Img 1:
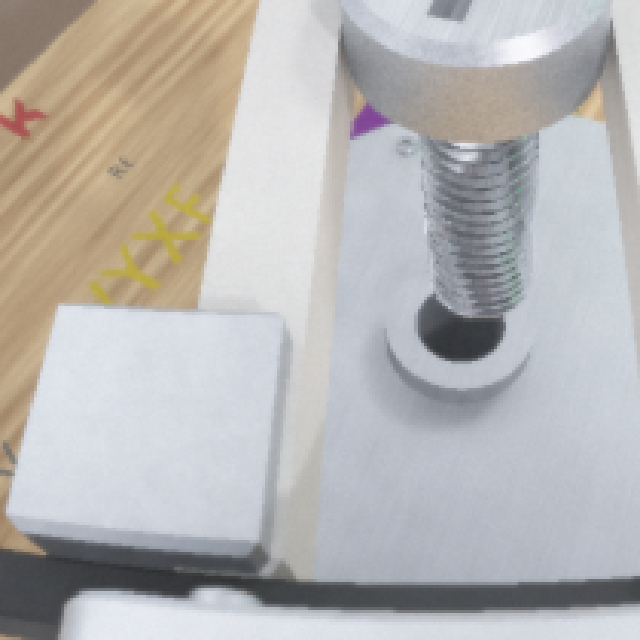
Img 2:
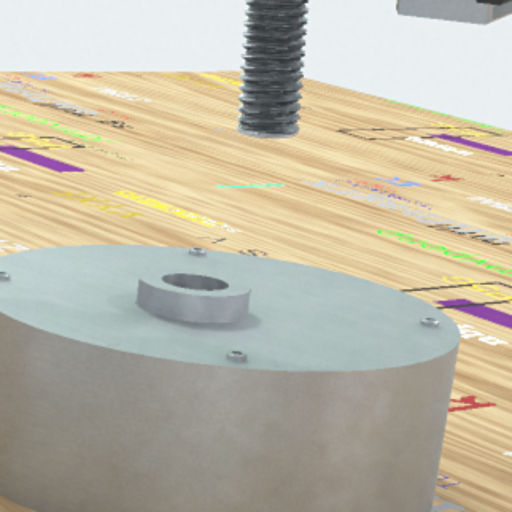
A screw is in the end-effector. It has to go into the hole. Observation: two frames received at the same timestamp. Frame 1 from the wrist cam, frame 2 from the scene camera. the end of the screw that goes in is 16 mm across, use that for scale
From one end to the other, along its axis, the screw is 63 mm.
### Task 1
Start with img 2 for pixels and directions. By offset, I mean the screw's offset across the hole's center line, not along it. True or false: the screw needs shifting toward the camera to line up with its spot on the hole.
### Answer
False
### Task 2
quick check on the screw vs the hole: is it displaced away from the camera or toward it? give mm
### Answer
toward the camera, 4.0 mm
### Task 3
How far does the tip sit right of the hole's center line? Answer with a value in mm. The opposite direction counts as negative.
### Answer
13.3
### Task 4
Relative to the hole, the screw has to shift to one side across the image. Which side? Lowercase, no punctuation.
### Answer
left
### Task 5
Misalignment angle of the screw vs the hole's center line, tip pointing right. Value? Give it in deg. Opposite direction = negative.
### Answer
3
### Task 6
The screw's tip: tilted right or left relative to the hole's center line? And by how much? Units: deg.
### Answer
right, 3°
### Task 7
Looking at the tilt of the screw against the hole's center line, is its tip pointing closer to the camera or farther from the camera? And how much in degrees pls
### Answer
farther, 3°
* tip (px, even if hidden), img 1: (481, 278)
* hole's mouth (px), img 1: (460, 323)
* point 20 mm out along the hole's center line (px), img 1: (465, 270)
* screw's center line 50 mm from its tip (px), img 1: (476, 43)
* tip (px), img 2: (267, 132)
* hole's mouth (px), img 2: (195, 282)
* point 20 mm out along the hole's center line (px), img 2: (204, 203)
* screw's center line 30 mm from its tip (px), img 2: (276, 7)
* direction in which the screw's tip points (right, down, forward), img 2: [-0.04, 0.91, 0.40]
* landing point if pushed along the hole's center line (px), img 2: (247, 291)
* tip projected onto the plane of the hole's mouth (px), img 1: (468, 387)
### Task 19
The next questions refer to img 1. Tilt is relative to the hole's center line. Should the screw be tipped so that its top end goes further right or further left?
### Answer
right
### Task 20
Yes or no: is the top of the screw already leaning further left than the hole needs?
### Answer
yes
